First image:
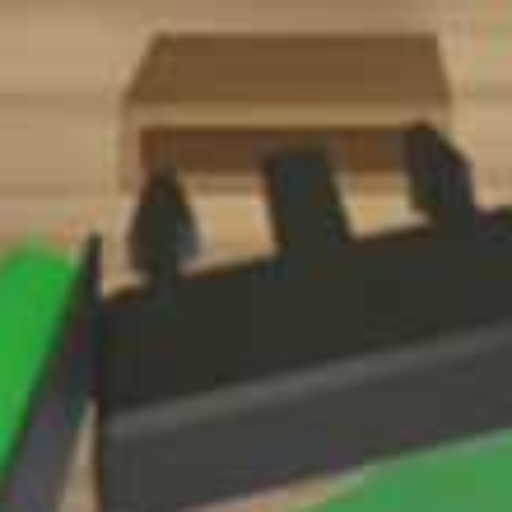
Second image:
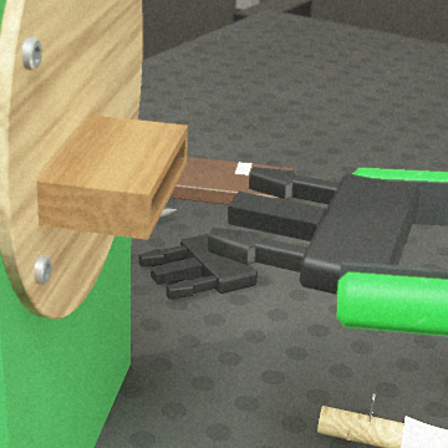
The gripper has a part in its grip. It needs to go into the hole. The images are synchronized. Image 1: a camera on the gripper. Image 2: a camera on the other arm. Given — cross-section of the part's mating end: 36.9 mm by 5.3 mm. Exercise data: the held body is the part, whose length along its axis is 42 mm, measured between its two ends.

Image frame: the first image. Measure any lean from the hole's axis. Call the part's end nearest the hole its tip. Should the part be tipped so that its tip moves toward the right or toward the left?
Its tip should move toward the right.

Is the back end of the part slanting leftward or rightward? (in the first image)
It slants rightward.

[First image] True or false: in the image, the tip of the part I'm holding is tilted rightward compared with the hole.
False

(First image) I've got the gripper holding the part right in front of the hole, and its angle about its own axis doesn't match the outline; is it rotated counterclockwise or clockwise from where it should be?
It's rotated 6.5° counterclockwise from where it should be.

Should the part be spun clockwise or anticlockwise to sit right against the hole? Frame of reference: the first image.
clockwise

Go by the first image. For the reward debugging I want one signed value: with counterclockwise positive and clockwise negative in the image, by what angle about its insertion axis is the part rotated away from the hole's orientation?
6.5°

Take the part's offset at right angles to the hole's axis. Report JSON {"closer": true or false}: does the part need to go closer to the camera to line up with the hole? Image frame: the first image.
{"closer": false}

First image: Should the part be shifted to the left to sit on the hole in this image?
Yes

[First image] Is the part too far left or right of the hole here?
right

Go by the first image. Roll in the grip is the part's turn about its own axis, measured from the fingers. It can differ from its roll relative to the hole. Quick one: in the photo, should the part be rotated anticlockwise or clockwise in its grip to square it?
It should be rotated clockwise in its grip.

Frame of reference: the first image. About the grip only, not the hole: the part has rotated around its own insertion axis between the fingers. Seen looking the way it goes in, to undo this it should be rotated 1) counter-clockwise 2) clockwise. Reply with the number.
2

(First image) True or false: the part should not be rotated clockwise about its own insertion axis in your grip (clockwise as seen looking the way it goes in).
False
